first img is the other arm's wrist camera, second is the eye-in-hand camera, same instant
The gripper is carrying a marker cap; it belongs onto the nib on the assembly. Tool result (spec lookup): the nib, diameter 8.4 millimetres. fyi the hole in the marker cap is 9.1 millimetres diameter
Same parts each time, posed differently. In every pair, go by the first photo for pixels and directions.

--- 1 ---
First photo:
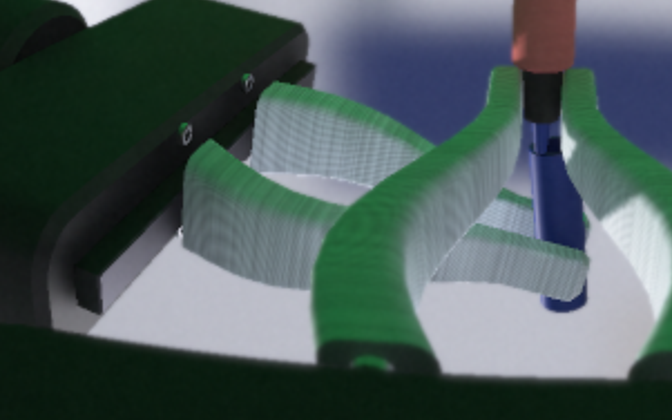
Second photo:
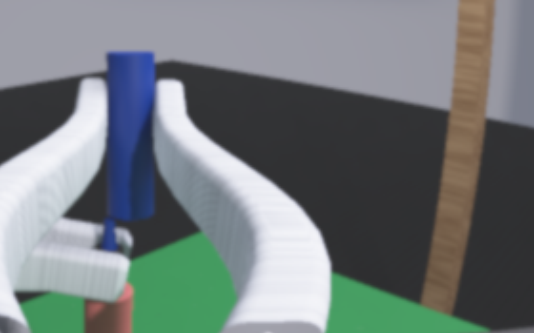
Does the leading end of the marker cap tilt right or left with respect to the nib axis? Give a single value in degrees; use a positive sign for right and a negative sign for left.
-5
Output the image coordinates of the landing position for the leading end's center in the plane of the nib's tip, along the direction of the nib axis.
(554, 142)

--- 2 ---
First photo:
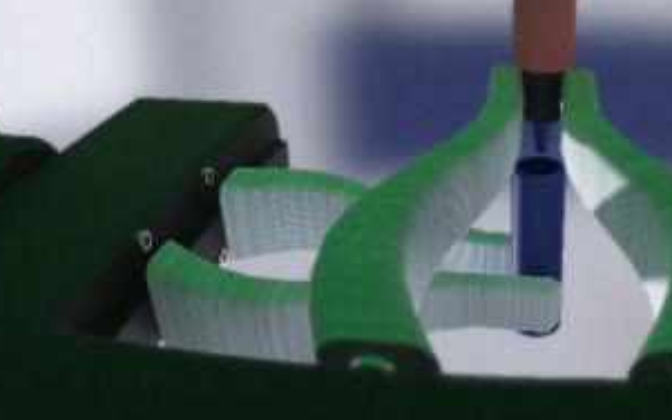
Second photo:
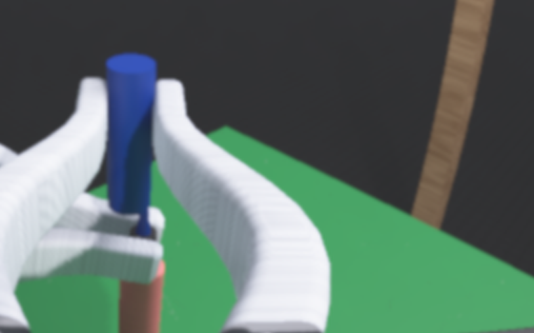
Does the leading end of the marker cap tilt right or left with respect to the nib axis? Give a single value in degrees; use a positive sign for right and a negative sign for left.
0
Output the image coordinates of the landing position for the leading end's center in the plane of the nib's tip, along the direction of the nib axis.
(539, 159)
